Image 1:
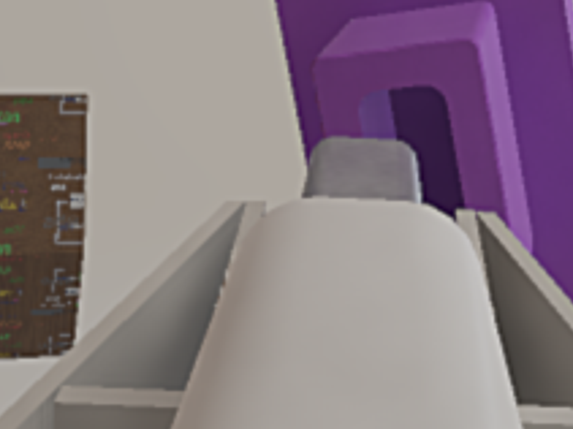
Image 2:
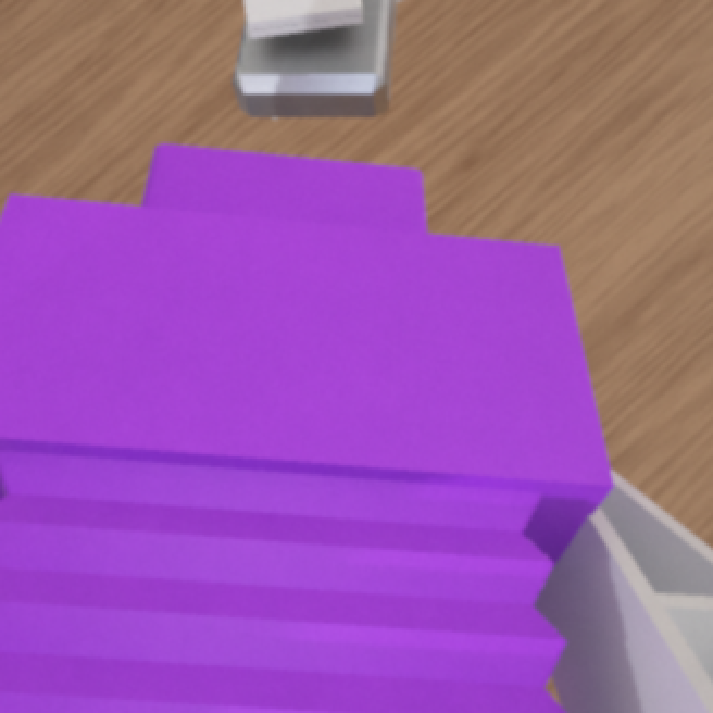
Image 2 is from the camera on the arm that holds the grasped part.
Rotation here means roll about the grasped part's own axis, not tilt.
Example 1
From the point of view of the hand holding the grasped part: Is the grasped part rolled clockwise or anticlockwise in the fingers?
Clockwise

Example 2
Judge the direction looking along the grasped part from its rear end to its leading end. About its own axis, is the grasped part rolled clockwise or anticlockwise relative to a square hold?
Clockwise

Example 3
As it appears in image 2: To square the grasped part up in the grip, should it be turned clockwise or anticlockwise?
Anticlockwise

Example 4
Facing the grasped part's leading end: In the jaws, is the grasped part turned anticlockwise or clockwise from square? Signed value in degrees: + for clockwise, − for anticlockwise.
-2
